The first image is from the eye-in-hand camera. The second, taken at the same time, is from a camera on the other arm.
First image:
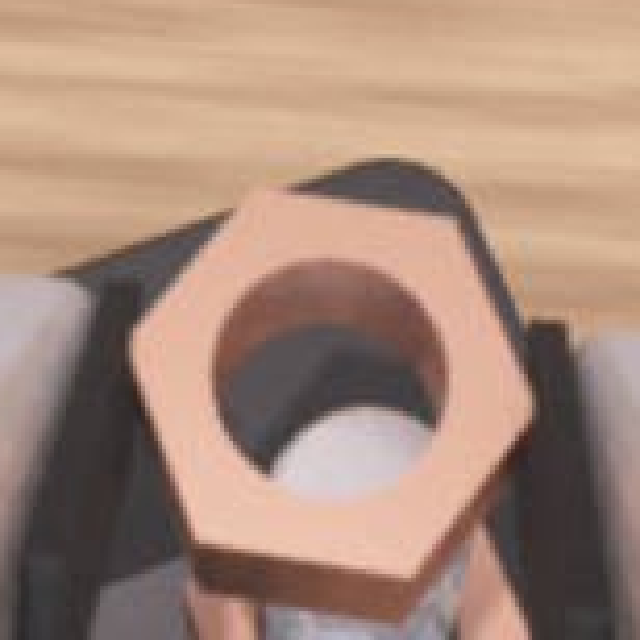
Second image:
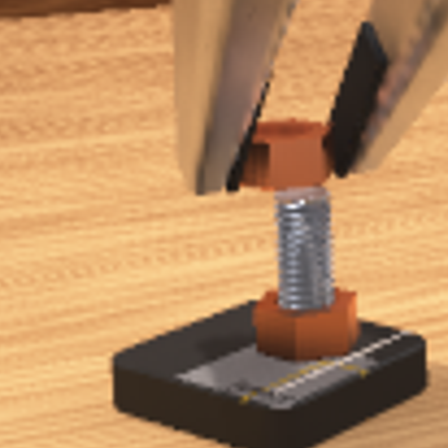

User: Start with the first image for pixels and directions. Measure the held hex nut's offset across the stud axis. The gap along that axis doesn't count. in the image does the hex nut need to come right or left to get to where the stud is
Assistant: right

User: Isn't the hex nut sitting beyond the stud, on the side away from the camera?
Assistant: Yes

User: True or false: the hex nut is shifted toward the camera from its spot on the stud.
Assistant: False
